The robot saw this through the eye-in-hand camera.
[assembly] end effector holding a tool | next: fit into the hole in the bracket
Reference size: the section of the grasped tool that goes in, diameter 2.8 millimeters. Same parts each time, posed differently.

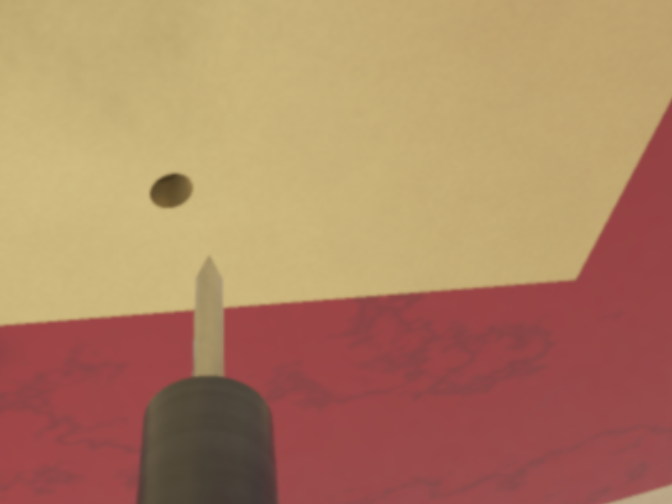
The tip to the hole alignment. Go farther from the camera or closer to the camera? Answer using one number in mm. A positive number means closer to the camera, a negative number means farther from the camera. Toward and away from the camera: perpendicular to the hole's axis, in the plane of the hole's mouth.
1
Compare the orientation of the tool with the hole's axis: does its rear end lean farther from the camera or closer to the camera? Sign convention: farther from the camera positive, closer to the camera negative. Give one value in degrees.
-12
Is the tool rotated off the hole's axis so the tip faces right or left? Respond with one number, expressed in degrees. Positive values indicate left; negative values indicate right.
-12
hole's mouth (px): [171, 191]

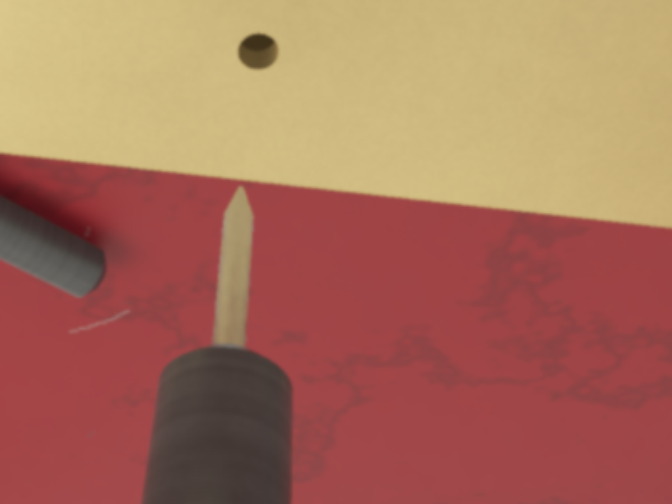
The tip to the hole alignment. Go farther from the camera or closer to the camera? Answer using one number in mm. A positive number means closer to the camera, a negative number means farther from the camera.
-1
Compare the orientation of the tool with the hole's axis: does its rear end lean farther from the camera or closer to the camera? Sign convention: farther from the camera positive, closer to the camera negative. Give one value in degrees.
5
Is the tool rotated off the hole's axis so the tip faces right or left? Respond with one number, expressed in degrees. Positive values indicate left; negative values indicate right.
-4
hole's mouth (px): [258, 51]

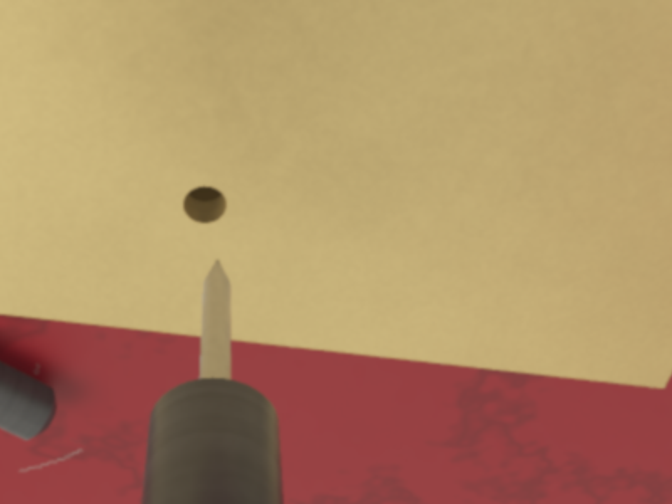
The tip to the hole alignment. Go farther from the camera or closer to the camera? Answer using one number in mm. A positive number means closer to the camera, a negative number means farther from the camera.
0
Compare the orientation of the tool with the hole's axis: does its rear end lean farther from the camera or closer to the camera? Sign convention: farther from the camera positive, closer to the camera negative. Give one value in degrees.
0
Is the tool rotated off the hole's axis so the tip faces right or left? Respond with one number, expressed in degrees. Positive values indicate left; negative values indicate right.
-1
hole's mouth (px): [204, 204]

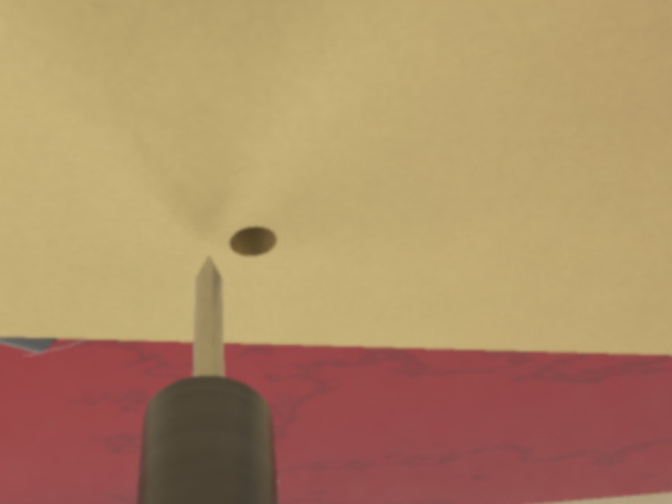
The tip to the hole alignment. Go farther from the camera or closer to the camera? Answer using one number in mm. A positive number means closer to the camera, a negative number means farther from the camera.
0
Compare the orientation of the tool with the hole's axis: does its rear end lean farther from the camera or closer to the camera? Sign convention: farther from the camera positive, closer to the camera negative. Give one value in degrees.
-17
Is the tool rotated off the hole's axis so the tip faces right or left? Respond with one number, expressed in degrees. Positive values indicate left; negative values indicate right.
-2
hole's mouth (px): [253, 241]

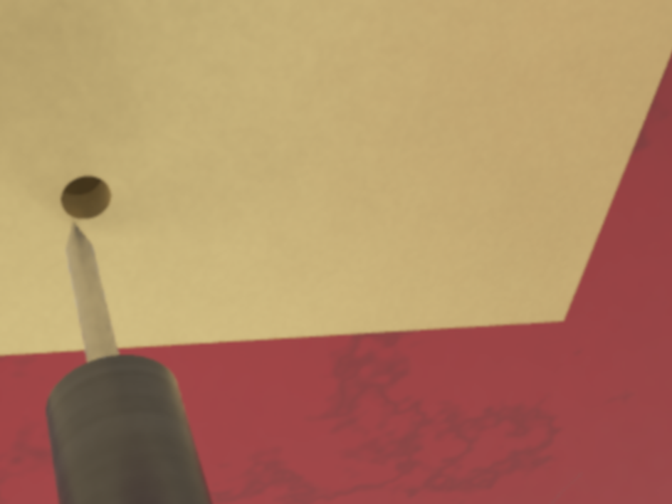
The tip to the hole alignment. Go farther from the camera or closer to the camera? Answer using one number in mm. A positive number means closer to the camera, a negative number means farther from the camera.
2
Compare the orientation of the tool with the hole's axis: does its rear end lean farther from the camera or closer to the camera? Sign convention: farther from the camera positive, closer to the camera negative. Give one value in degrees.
4
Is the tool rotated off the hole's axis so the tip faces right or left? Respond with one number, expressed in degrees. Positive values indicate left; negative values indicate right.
-2
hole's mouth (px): [86, 197]

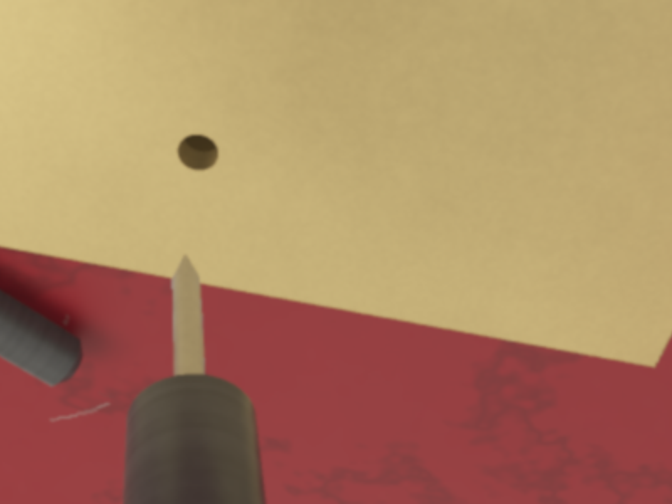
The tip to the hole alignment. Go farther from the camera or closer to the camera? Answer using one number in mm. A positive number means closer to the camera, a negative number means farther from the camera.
1
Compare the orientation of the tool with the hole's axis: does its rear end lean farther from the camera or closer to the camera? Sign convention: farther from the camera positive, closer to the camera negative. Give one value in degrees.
-2
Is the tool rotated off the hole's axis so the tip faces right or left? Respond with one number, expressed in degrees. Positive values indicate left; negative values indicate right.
9
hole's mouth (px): [198, 152]

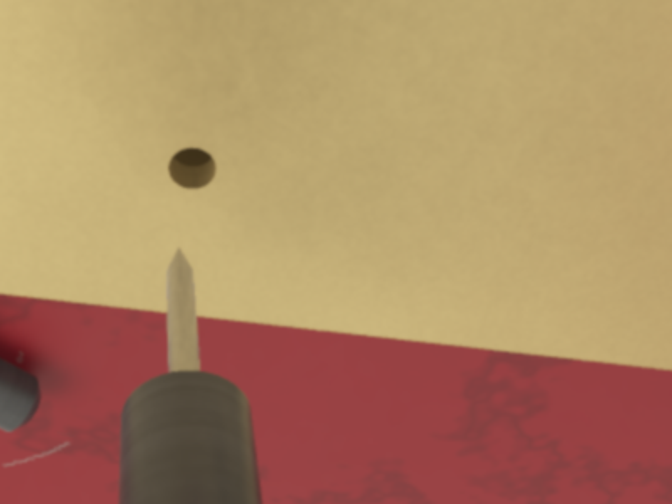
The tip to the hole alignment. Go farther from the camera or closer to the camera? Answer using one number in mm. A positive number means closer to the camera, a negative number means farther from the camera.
7
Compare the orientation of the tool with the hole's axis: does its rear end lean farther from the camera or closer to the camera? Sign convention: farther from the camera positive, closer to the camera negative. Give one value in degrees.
1
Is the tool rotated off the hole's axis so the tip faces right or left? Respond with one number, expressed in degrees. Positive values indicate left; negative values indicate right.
3
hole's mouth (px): [192, 168]

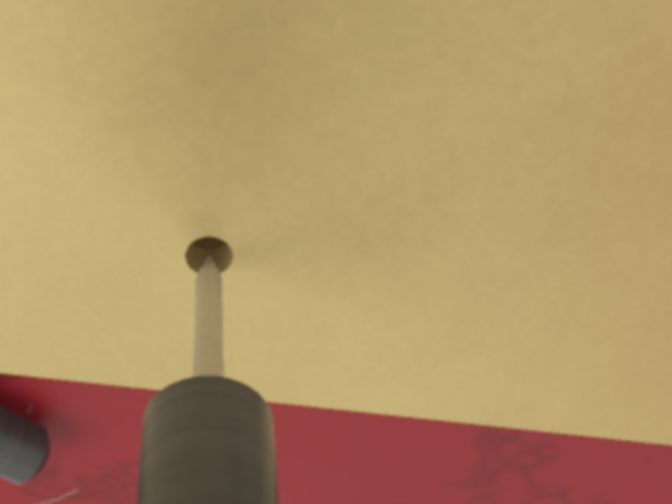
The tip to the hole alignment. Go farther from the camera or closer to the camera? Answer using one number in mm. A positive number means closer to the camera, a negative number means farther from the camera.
0
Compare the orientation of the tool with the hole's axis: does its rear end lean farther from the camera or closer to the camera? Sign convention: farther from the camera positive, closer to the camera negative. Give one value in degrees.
0
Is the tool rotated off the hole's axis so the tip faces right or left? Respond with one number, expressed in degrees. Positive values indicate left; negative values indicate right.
0
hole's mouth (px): [209, 256]
